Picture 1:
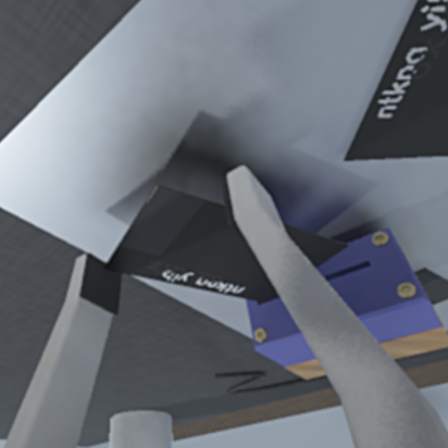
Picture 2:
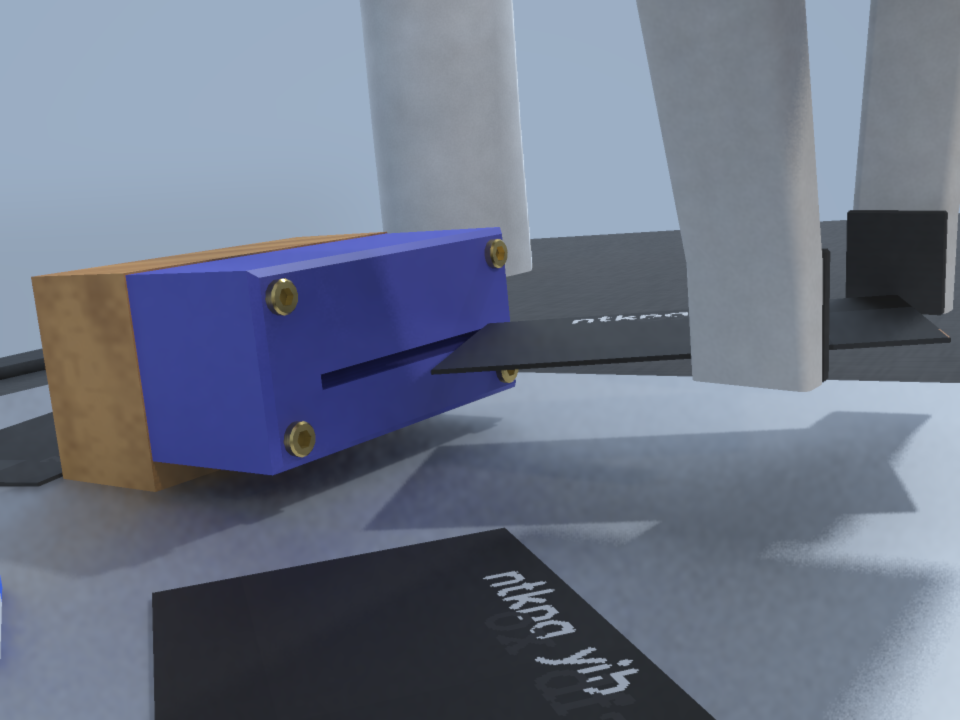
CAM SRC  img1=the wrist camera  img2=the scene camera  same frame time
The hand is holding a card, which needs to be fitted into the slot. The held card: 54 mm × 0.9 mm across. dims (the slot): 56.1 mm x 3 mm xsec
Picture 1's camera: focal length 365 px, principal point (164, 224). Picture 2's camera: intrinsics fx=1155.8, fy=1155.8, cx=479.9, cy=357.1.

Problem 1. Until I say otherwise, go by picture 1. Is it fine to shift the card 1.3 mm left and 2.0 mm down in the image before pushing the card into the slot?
No. That move goes the wrong way. Tilt the card's tail end 25 degrees right, pivoting on its tip. Shift the card 1.3 mm left and 2.0 mm up in the image. Then slide it straight in.
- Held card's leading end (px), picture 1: (302, 277)
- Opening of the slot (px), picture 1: (309, 284)
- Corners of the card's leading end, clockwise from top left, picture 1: (267, 300), (345, 246), (346, 247), (267, 302)
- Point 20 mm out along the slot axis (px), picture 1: (292, 267)
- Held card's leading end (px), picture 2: (462, 346)
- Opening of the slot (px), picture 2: (417, 354)
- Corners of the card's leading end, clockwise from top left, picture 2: (431, 368), (486, 324), (486, 328), (432, 373)
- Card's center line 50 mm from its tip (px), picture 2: (720, 329)
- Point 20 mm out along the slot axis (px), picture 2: (495, 356)
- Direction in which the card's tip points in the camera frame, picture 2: [-0.98, 0.06, 0.21]
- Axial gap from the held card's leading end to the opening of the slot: 12.9 mm
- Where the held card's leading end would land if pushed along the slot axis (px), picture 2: (412, 345)
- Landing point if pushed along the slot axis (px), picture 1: (313, 287)
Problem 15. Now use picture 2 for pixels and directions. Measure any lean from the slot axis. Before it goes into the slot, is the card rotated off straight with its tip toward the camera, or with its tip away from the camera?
It's rotated with its tip toward the camera.
